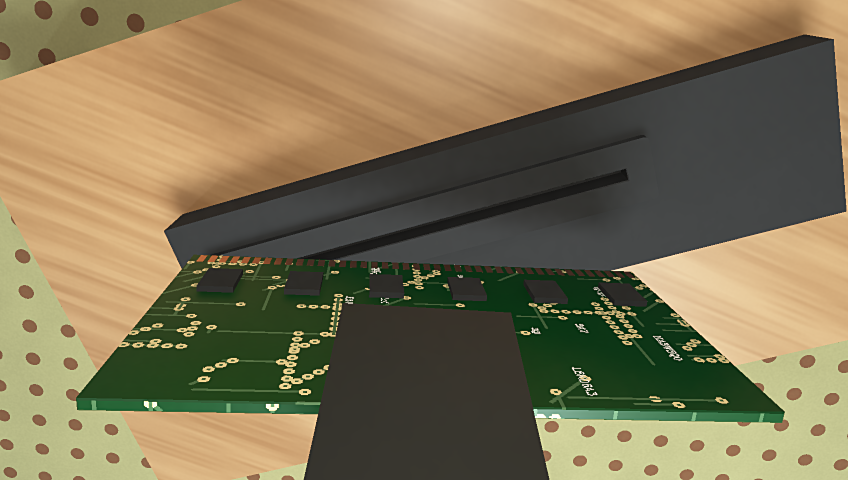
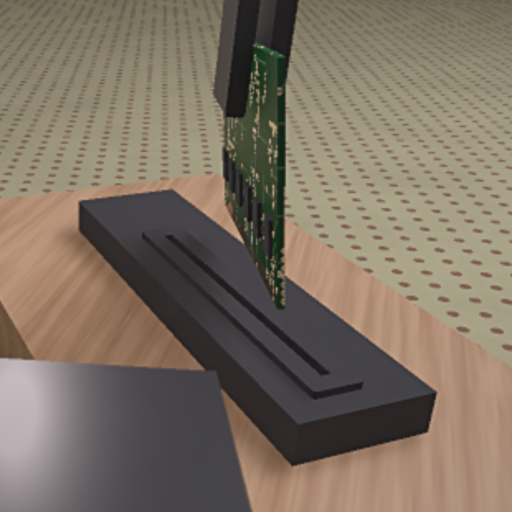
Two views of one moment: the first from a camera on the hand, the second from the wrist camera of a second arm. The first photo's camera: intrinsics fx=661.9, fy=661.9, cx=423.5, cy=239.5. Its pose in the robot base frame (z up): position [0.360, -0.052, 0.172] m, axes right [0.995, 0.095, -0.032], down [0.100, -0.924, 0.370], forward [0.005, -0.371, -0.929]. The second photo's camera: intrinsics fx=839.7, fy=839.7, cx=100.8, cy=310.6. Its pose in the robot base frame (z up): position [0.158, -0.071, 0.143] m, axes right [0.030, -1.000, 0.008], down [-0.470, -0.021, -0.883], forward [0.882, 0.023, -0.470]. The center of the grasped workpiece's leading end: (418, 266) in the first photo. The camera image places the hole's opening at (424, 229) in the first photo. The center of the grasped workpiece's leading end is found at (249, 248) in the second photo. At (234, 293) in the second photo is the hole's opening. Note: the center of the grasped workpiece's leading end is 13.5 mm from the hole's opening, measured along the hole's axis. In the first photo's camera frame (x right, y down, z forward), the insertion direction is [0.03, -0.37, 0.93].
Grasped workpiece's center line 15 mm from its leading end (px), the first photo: (424, 295)
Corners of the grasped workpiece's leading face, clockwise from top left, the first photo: (205, 254), (621, 270), (620, 278), (205, 262)
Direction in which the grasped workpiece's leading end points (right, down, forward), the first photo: [-0.07, -0.29, 0.95]
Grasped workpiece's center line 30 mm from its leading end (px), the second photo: (248, 132)
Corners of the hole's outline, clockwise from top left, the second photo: (165, 236), (173, 235), (327, 370), (318, 372)
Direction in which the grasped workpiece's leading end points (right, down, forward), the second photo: [0.08, 0.92, 0.38]
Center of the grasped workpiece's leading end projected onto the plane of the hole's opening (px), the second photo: (245, 294)
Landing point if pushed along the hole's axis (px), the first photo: (421, 241)

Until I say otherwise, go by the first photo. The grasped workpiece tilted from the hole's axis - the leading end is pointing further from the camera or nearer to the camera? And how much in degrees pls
Further, 5 degrees

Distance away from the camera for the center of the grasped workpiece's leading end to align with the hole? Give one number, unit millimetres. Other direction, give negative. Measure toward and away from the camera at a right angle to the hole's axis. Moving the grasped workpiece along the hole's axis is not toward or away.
-2.7

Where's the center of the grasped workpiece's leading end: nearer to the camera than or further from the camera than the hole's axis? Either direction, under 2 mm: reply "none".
Further

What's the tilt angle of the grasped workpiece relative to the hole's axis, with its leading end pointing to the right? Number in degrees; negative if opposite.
-6

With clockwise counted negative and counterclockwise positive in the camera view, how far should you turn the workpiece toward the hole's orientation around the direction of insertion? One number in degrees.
+21°

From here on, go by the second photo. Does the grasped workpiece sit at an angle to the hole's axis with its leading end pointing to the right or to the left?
Right

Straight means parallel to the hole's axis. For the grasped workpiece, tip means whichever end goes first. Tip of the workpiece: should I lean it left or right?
Left.
